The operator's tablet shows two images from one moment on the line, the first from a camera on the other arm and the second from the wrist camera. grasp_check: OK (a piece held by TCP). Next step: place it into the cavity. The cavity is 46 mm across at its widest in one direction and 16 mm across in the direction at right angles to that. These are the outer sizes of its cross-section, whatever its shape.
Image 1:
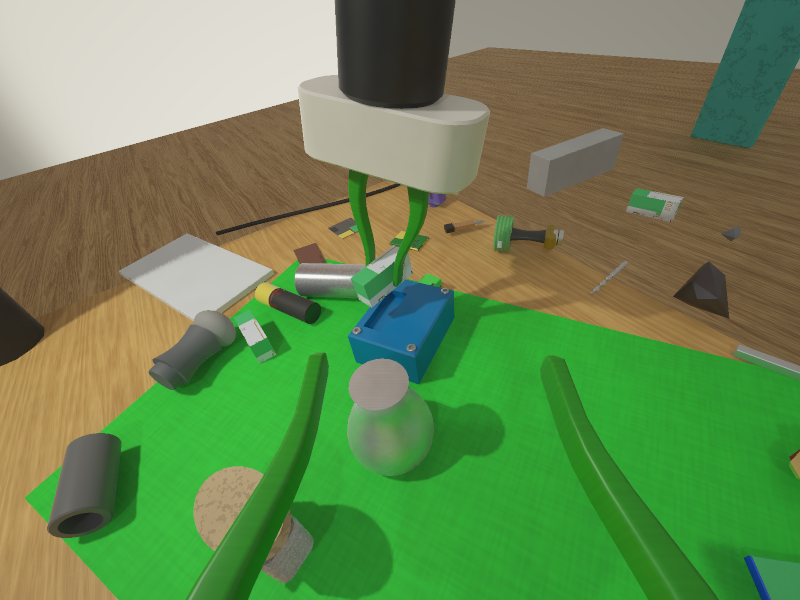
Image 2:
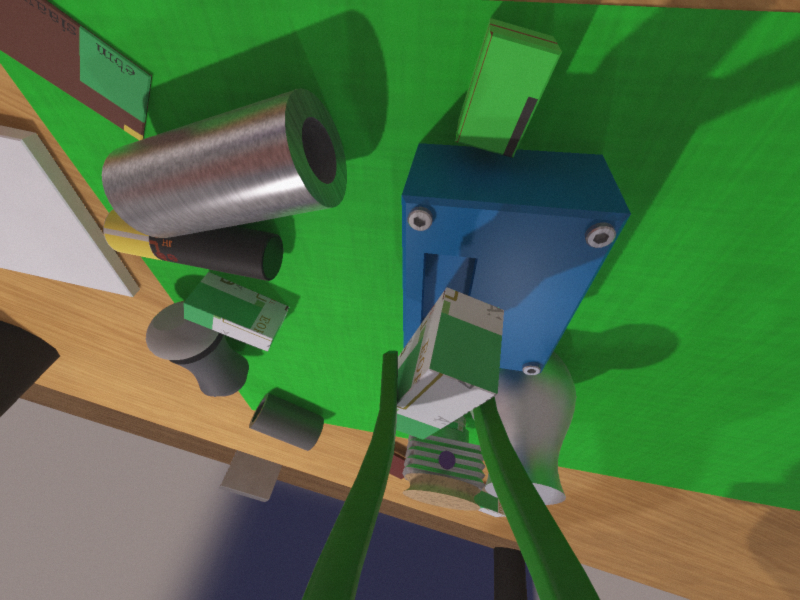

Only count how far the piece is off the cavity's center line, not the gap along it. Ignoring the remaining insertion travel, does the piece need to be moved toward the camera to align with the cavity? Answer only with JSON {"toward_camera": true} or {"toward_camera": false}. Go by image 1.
{"toward_camera": true}
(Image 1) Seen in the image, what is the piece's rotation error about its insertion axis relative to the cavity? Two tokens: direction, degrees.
clockwise 18.7
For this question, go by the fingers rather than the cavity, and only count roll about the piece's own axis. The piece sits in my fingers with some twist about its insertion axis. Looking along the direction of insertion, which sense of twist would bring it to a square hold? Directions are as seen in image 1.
Counterclockwise
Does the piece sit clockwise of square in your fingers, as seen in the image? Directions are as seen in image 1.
Yes
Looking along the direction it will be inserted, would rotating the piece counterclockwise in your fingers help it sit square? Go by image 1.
Yes
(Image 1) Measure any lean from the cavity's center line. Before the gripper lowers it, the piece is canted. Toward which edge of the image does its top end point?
Left
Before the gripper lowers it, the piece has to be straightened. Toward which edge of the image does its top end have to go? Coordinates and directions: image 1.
Right
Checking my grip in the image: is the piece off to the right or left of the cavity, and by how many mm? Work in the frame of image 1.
Right, 3.9 mm
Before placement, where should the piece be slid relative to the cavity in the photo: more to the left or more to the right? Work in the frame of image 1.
It should be slid more to the left.
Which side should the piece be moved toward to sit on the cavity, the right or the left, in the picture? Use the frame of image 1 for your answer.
left
